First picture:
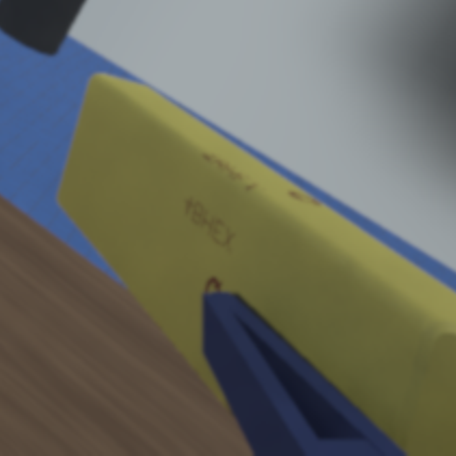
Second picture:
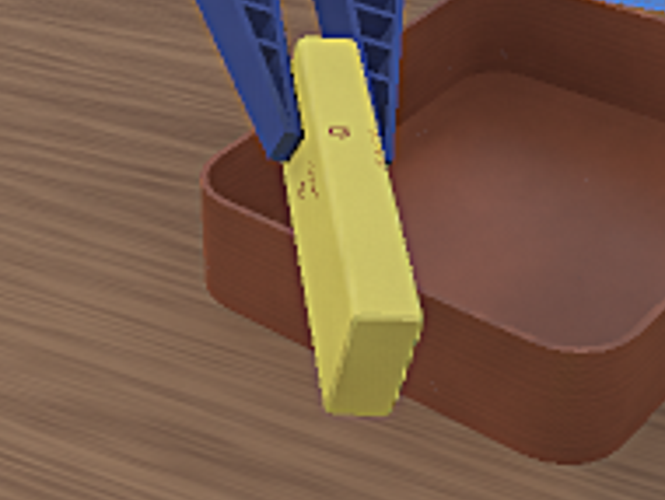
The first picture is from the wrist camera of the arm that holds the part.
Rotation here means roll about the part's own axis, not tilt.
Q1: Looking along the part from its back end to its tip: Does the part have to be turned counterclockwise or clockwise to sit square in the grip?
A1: Counterclockwise
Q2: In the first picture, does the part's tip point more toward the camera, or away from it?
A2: Away
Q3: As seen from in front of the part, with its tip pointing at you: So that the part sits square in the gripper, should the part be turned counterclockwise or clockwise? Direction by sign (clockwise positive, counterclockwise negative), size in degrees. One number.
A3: 15.5
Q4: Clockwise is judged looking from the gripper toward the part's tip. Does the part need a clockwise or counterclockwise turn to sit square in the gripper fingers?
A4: Counterclockwise
